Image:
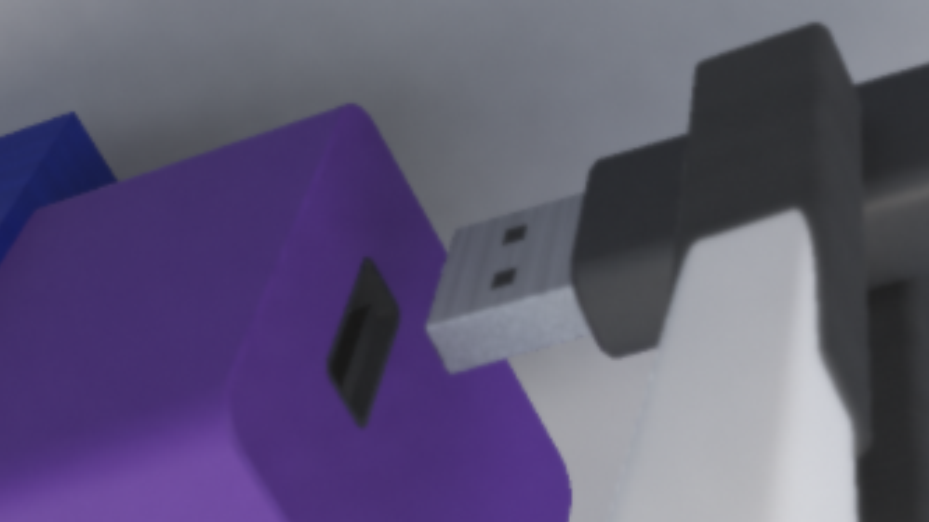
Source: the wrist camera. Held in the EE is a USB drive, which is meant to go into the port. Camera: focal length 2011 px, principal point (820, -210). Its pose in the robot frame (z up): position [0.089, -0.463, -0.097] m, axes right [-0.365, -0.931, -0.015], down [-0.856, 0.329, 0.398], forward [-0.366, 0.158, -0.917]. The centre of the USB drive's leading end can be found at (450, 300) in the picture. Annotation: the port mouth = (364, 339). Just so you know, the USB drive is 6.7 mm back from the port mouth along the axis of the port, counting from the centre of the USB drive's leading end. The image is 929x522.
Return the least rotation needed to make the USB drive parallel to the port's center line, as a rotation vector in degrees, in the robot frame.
[0, 0, 2]
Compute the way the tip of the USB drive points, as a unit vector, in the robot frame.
[0.04, 1.00, 0.00]
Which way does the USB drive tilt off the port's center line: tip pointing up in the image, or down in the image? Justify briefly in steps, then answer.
Tip at (450, 300)
30 mm back along its center line: (831, 191)
If it were straight, that would be at (825, 179)
The difference has a component of 13.3 px down in the image
At about 14.09 px/mm, that's 13.3 / 14.09 = 0.9 mm
Its rear end leans asin(0.9 / 30) = 2° that way, so its tip points up in the image
Answer: up
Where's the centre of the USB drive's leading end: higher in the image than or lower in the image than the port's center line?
higher
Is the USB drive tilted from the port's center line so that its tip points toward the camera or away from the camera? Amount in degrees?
toward, 1°
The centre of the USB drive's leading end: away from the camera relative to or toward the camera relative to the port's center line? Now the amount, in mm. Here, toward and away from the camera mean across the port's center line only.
away, 1.5 mm
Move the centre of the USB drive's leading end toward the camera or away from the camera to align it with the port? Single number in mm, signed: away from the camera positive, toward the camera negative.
-1.5
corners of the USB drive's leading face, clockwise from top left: (453, 228), (476, 273), (447, 376), (422, 328)
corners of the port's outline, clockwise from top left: (368, 260), (398, 311), (361, 424), (328, 370)
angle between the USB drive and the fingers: 89°
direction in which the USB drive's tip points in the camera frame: [-0.94, 0.30, 0.14]
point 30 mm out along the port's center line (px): (738, 220)
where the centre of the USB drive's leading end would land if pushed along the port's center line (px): (370, 325)
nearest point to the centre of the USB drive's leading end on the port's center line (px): (445, 313)
